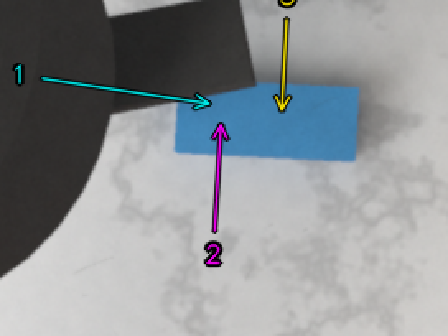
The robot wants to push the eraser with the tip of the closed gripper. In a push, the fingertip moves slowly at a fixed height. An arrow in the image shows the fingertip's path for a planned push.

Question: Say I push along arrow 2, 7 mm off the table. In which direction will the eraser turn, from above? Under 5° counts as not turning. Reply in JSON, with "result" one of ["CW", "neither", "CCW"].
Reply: {"result": "CW"}
